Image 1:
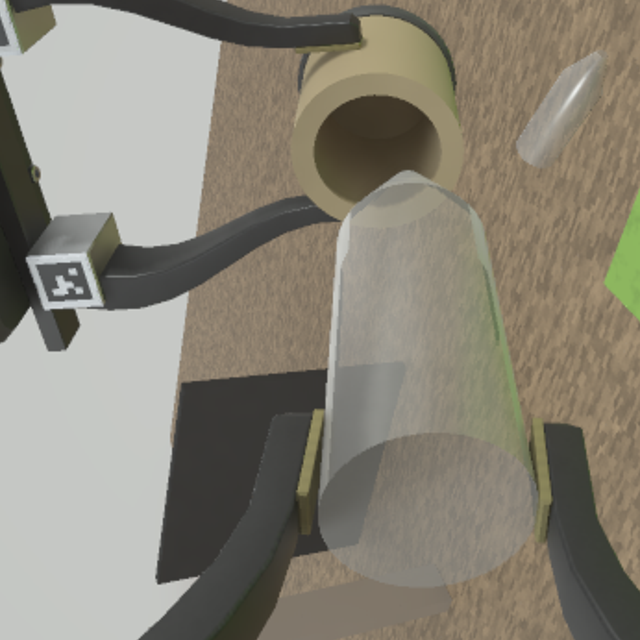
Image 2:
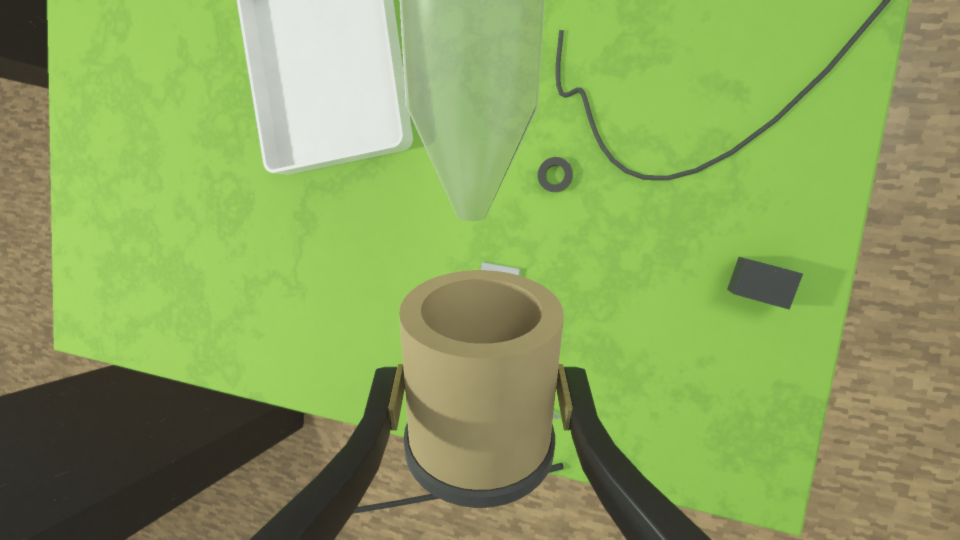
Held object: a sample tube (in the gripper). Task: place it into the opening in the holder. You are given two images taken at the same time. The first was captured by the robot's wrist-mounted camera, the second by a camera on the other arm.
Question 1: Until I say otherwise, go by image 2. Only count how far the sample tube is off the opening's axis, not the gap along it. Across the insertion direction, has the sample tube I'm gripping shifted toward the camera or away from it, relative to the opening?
It has shifted away from the camera.
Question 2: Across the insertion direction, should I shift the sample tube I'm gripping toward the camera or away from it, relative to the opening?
I should shift it toward the camera.
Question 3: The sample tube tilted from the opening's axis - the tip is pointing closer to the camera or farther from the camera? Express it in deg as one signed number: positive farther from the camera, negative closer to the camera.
0
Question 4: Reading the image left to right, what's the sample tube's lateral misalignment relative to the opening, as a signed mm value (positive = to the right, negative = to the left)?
-3 mm
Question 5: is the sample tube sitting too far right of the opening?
no
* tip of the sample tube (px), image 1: [407, 185]
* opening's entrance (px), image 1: [378, 154]
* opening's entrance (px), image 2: [481, 307]
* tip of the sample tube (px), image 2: [471, 215]
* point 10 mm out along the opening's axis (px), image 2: [482, 272]
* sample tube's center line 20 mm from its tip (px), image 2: [471, 131]
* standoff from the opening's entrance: 22 mm
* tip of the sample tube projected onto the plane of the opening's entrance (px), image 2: [471, 294]
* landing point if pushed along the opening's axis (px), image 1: [405, 141]
